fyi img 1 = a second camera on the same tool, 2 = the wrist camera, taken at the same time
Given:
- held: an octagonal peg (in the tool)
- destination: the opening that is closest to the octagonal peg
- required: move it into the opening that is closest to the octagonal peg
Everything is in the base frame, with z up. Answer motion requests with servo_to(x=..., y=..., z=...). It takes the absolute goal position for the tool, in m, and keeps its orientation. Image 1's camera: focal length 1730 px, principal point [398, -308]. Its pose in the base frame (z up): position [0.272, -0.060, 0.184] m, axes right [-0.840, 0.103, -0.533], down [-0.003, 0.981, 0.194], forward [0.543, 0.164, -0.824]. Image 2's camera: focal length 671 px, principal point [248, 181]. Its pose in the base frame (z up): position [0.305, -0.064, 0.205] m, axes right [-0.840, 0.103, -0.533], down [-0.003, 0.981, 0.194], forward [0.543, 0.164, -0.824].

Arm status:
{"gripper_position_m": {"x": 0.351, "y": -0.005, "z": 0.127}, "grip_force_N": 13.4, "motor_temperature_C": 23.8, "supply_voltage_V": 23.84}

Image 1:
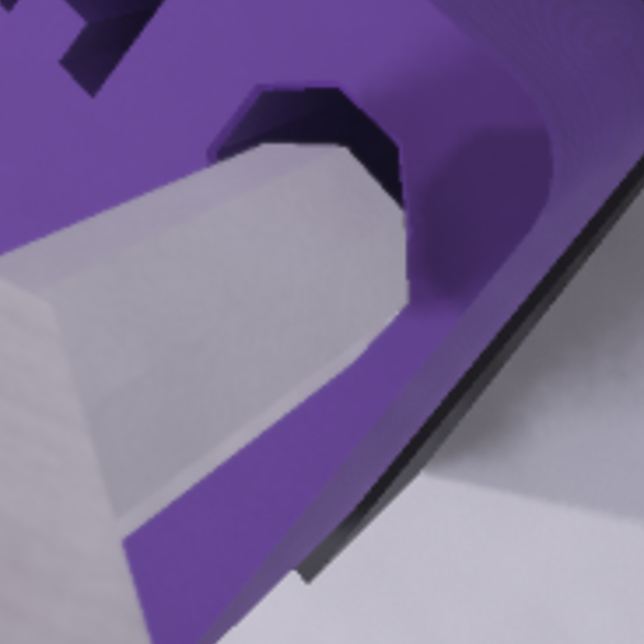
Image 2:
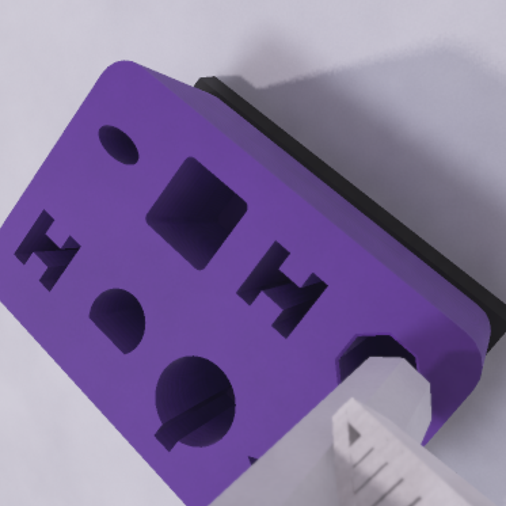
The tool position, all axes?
{"x": 0.351, "y": -0.005, "z": 0.127}
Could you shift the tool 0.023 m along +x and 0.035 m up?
servo_to(x=0.374, y=-0.005, z=0.162)
